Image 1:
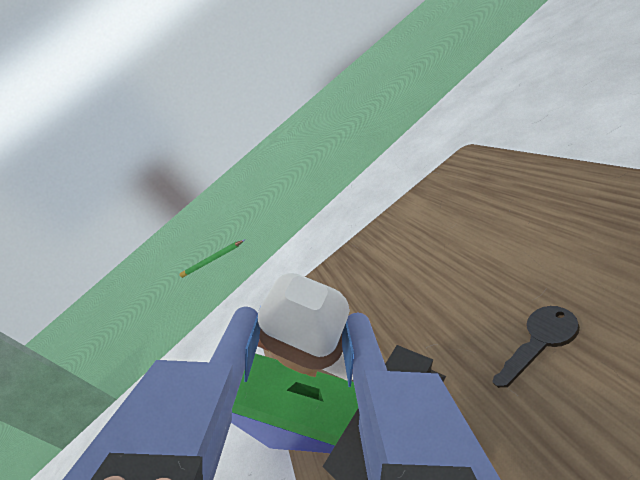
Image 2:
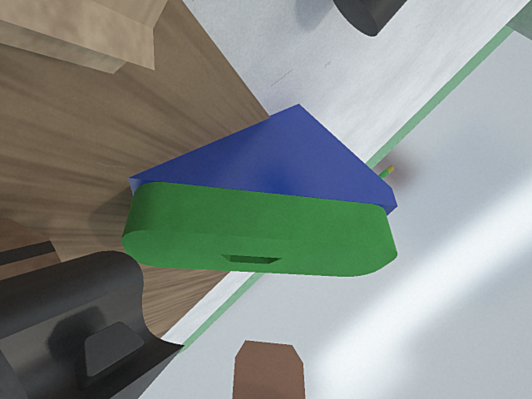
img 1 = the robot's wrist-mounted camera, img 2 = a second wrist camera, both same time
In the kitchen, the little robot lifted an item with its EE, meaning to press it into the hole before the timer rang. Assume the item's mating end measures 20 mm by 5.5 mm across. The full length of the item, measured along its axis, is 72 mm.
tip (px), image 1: (298, 366)
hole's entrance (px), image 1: (306, 390)
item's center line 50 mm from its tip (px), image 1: (303, 322)
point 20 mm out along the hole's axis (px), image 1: (307, 374)
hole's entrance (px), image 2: (250, 259)
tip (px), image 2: (267, 344)
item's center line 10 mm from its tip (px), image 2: (266, 384)
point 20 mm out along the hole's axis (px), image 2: (250, 322)
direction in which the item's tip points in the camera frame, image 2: [0.01, -0.77, 0.64]
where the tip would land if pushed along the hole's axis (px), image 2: (265, 260)
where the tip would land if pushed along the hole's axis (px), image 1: (297, 387)
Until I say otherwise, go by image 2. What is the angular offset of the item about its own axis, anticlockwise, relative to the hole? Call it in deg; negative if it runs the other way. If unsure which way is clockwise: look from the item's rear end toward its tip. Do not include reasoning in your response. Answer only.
-7
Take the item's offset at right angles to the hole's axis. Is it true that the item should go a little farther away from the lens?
No
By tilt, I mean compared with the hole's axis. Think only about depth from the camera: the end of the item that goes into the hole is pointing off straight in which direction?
Away from the camera
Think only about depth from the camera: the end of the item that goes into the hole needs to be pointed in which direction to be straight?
Toward the camera
